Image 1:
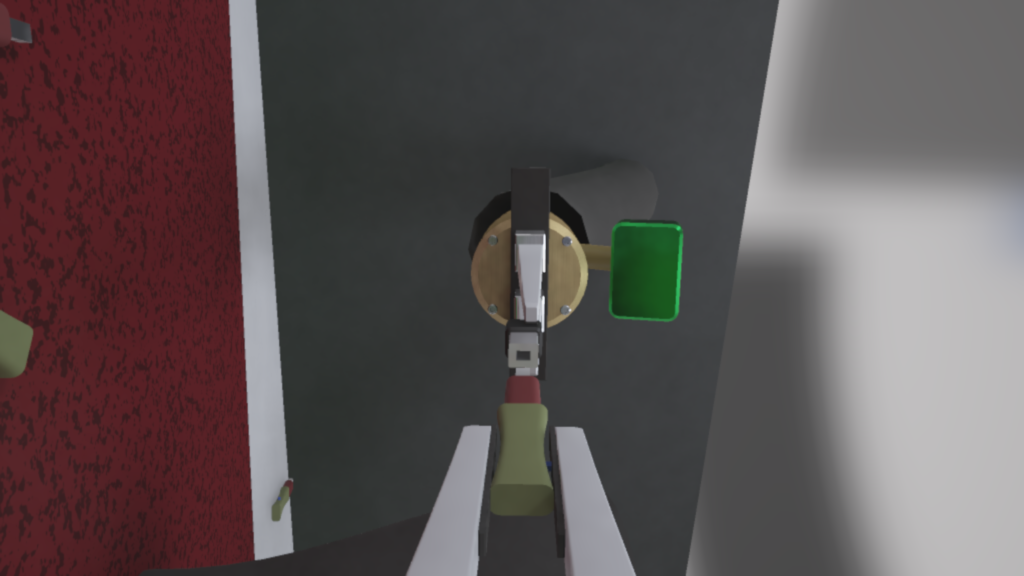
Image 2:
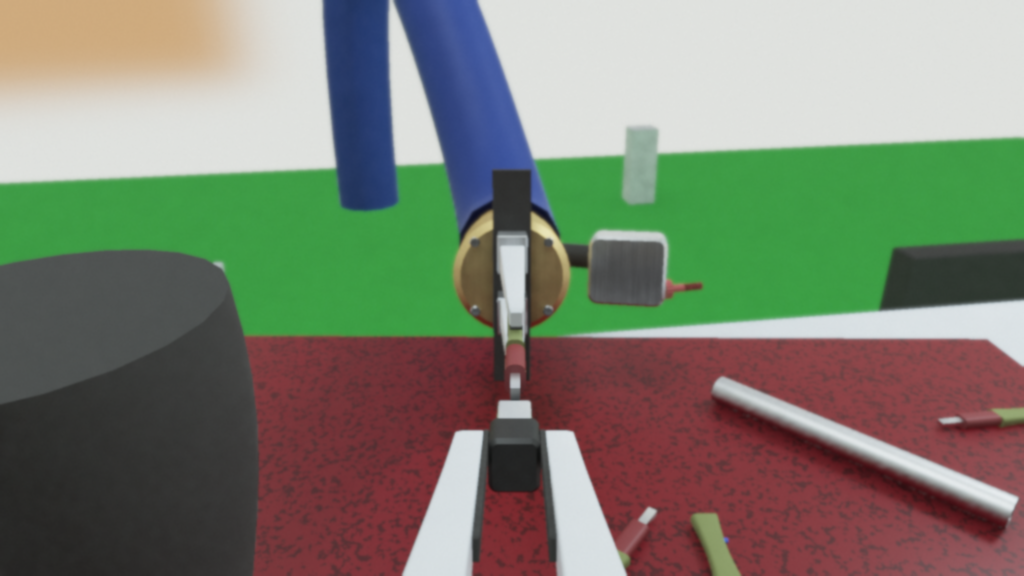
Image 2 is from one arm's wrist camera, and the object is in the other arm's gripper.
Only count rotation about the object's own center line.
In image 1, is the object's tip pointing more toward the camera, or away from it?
Away
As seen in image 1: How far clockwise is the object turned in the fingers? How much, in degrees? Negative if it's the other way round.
0
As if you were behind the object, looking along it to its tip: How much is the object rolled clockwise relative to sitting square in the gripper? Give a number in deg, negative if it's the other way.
0
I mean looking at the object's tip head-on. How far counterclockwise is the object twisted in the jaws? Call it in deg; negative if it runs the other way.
0
